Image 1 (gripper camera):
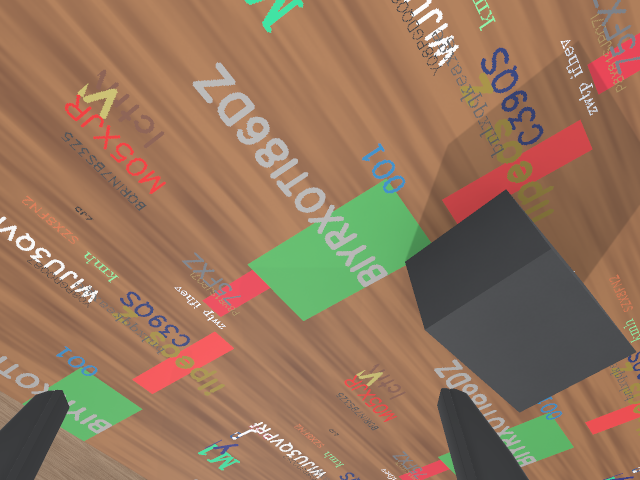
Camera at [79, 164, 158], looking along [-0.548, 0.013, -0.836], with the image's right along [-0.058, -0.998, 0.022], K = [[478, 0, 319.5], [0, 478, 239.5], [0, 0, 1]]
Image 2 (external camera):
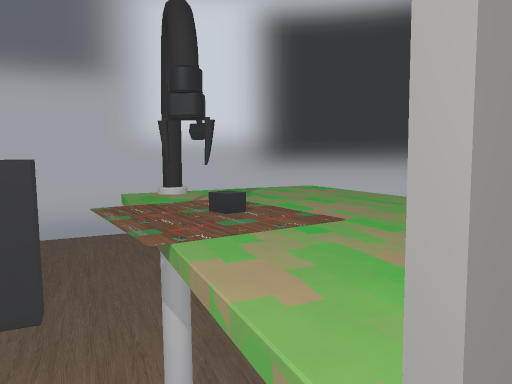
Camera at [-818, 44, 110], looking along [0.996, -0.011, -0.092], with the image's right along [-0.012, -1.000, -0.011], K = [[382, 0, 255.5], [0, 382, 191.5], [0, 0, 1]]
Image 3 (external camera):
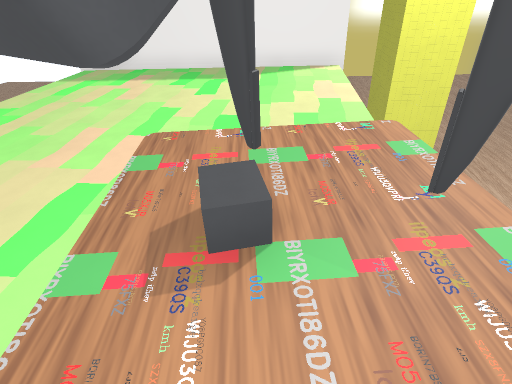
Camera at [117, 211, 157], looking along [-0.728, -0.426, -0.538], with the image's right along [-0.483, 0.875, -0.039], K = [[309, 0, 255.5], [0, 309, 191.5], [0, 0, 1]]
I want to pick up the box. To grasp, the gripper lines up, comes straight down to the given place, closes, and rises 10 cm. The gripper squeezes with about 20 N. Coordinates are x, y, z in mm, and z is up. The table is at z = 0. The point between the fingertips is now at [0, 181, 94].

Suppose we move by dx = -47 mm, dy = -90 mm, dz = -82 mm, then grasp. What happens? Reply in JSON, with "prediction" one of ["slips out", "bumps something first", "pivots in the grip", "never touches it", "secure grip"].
{"prediction": "bumps something first"}

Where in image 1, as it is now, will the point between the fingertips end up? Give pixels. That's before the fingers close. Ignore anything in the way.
[514, 290]

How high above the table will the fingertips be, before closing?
12 mm
